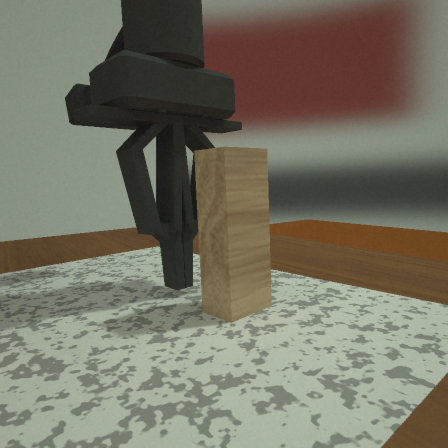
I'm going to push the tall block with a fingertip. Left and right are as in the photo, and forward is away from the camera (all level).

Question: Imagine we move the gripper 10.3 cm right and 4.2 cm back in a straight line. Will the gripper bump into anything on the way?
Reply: Yes.
